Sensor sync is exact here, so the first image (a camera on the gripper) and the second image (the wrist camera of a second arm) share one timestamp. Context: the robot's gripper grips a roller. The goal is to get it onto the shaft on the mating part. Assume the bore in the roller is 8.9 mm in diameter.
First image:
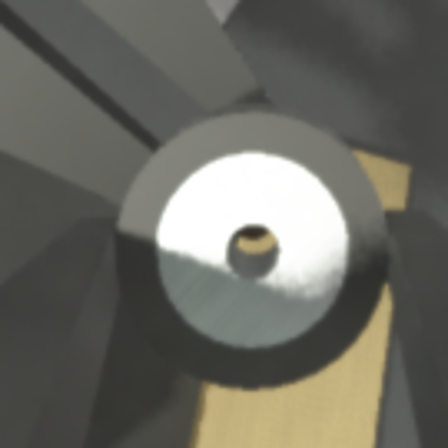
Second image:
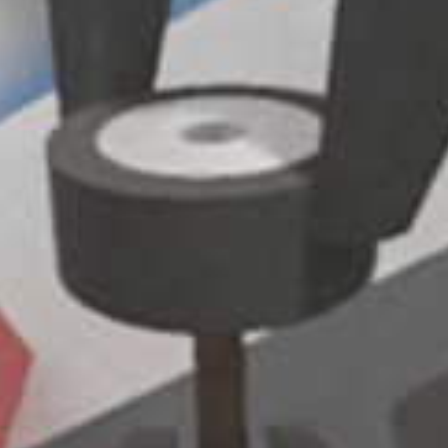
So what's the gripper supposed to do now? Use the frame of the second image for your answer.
Shift the roller 0.8 mm toward the camera. Then guide it straight on.

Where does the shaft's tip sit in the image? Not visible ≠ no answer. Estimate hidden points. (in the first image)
(252,222)

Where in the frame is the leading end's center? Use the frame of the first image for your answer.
(255,227)

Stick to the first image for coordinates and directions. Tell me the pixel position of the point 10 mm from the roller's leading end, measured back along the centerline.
(253,239)

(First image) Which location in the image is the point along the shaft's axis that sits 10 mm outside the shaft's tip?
(251,234)

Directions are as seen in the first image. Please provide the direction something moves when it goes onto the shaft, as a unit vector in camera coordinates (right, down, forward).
[-0.03, 0.01, 1.00]

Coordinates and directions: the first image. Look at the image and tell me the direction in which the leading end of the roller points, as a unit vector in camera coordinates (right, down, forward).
[-0.03, 0.02, 1.00]

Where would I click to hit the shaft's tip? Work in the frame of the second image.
(216,270)

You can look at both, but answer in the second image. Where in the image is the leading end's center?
(217,259)

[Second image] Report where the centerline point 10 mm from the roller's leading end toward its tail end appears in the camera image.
(214,190)

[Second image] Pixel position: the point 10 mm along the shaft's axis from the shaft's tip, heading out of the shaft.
(214,201)

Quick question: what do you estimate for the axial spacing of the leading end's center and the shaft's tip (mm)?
1.2

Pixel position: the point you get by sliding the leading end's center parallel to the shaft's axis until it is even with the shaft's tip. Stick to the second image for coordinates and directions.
(217,267)

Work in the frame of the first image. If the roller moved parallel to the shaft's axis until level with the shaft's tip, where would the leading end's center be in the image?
(255,225)

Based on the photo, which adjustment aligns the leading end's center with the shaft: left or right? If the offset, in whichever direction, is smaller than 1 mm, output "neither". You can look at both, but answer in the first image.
neither

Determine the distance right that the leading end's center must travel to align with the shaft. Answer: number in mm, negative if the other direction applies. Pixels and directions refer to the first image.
-0.5
